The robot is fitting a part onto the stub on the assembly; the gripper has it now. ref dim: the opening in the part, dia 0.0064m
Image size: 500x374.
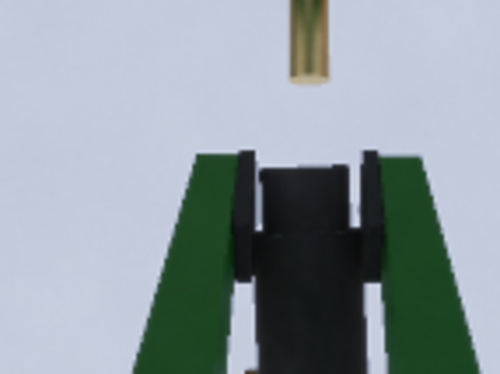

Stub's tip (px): (309, 80)
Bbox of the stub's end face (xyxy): [288, 75, 329, 85]
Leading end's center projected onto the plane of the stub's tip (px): (303, 79)
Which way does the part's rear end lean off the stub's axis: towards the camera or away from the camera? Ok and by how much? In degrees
Away, 10°
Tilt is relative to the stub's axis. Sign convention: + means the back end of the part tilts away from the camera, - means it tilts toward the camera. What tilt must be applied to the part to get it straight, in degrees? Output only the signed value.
-10
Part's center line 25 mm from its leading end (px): (311, 340)
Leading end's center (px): (303, 166)
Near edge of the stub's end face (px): (309, 75)
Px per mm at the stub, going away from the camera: 1.8
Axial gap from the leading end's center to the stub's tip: 12.8 mm
